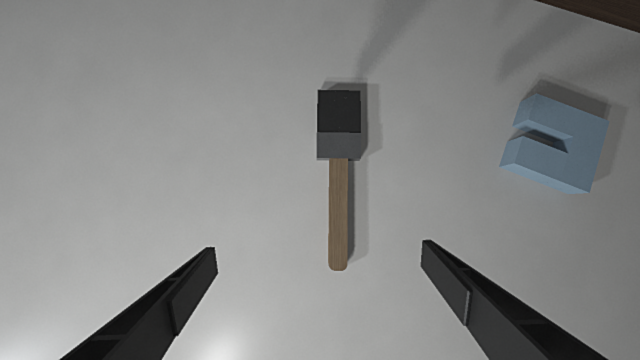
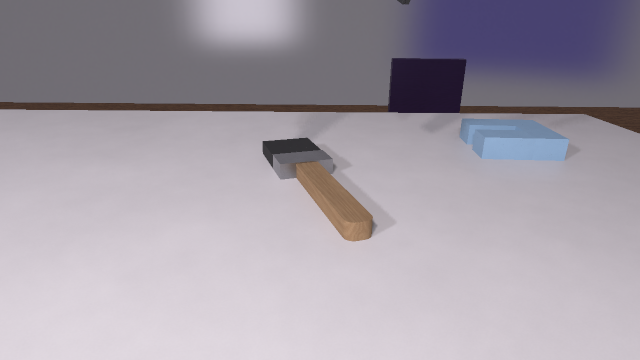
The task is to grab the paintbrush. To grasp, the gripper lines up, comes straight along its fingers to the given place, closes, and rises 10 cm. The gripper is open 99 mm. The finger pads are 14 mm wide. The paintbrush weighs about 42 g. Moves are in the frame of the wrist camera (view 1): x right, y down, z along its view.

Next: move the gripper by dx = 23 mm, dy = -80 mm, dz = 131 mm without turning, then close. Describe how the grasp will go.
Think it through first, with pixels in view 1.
Open fingertips: (293, 139) and (391, 136)
Their height above the table: 9 mm
Way in: clear.
The fingers overlap it by 7 mm from their tips.
Width at the pads: 45 mm
Once gripped, the pads press on it head-on.
Weight: about 42 g
Center of mass: (338, 160)
The pads can hold that.
Answer: It's held firmly, and lifts cleanly.

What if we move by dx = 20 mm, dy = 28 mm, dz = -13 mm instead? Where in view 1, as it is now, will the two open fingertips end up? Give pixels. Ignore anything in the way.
(249, 334) and (478, 325)

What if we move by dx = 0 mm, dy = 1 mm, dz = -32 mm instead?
(179, 291) and (457, 282)

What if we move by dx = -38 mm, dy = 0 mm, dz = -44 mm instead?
(32, 306) and (354, 294)

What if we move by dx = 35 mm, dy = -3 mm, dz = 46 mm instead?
(298, 232) and (445, 228)
